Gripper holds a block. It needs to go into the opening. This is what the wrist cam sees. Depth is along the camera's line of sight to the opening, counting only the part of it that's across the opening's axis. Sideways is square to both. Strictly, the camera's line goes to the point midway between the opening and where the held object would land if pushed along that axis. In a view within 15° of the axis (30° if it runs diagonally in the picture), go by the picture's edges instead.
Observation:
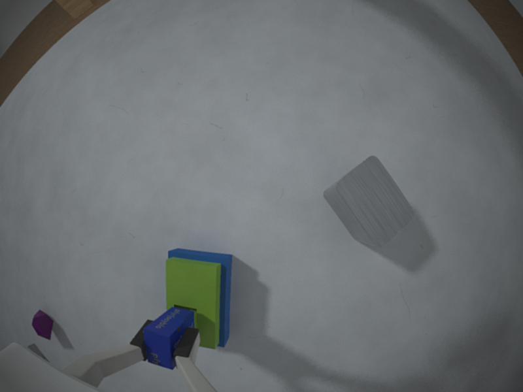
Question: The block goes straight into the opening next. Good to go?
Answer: Yes. It's lined up and straight, so push it straight in.
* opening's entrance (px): (185, 322)
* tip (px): (183, 324)
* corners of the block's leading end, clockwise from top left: (172, 306), (194, 311), (195, 340), (173, 335)
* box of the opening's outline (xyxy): [173, 304, 197, 339]
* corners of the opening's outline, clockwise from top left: (173, 304), (196, 308), (197, 339), (175, 334)
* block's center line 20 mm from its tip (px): (170, 337)
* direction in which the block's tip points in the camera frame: [0.09, 0.09, 0.99]
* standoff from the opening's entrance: 3.3 mm
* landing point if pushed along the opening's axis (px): (185, 322)
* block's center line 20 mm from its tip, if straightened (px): (170, 337)
